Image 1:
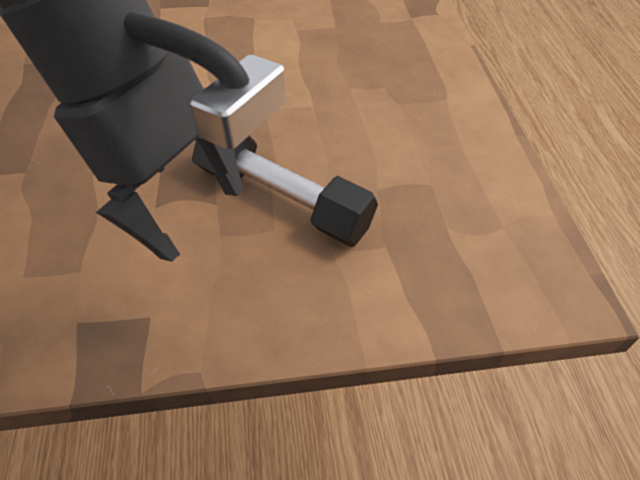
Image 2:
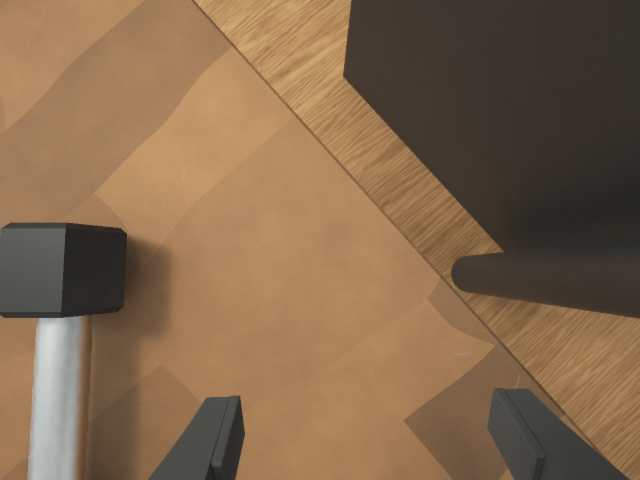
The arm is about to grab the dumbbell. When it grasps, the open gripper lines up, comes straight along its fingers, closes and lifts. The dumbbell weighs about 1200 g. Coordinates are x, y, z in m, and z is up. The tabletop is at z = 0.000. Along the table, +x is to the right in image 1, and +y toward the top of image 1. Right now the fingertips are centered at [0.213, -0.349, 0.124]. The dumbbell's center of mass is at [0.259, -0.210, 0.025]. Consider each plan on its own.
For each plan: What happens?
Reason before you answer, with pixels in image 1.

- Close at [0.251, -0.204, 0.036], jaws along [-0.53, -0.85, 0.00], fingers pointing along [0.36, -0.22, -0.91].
Open fingertips: [255, 187] and [291, 151]
Their height above the table: 0.036 m
Way in: clear.
The fingers overlap it by 0.004 m from their tips.
They meet a corner or a slope.
That's too steep for friction to hold.
Answer: It slips out of the fingers as they lift.

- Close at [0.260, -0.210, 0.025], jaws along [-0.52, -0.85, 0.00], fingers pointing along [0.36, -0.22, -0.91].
Open fingertips: [265, 199] and [299, 162]
Their height above the table: 0.025 m
Way in: clear.
The fingers overlap it by 0.016 m from their tips.
Width at the pads: 0.023 m
Once gripped, the pads press on it head-on.
Weight: about 1200 g
Center of mass: [282, 180]
The pads can hold that.
Answer: It's held firmly, and lifts cleanly.

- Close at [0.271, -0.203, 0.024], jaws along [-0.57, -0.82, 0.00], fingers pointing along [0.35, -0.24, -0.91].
Open fingertips: [275, 195] and [312, 160]
Their height above the table: 0.024 m
Way in: clear.
The fingers overlap it by 0.018 m from their tips.
Width at the pads: 0.024 m
Once gripped, the pads press on it head-on.
Weight: about 1200 g
Center of mass: [282, 180]
The pads can hold that.
Answer: It's held firmly, and lifts cleanly.
